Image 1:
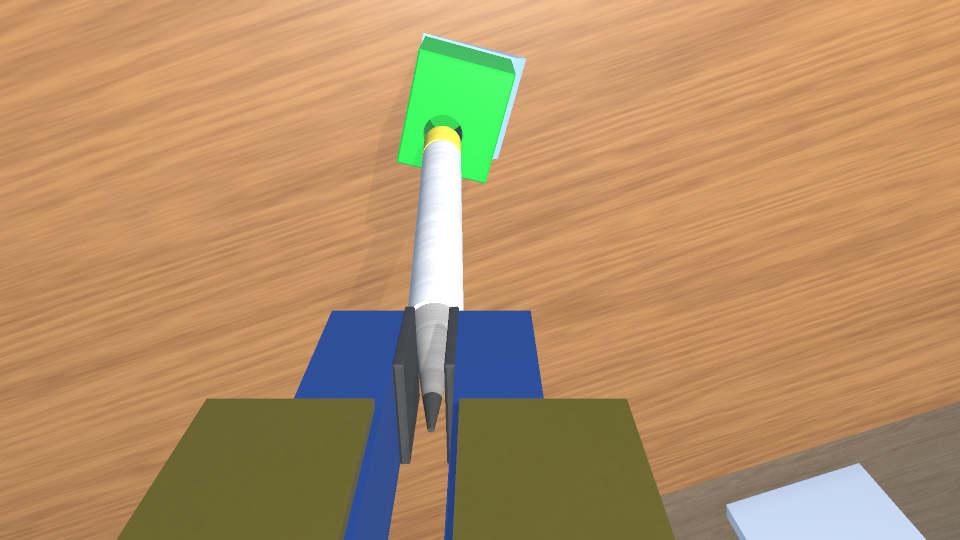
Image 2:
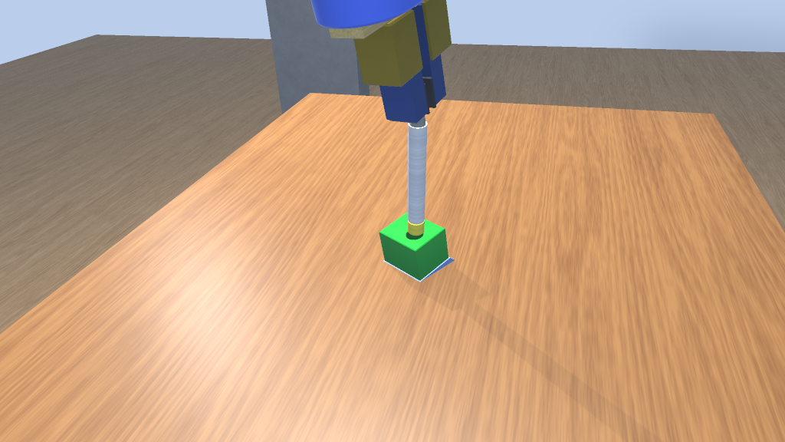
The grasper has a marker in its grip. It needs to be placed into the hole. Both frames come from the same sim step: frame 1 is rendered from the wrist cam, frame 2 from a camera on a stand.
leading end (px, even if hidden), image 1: [442, 141]
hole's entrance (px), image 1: [442, 134]
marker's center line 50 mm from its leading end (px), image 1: [438, 229]
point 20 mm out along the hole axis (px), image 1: [439, 154]
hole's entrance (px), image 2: [414, 234]
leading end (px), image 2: [415, 231]
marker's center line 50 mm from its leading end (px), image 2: [416, 170]
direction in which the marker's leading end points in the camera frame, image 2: [0.01, 0.77, 0.63]
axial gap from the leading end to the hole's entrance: 3.0 mm
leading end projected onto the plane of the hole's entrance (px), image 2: [416, 234]
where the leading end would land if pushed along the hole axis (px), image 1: [442, 139]
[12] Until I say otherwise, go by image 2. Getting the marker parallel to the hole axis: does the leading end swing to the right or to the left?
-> right
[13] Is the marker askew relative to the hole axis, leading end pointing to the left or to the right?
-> left
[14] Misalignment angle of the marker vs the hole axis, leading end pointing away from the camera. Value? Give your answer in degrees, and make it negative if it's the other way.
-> 3
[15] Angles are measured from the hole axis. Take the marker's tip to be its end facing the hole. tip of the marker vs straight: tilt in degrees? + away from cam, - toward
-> +3°
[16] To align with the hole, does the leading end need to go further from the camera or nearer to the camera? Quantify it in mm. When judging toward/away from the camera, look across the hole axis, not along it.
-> further, 0.9 mm
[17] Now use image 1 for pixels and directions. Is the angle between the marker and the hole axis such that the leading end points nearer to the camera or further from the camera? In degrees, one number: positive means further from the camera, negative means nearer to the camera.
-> -8
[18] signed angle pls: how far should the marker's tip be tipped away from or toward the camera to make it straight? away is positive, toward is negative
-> +8°
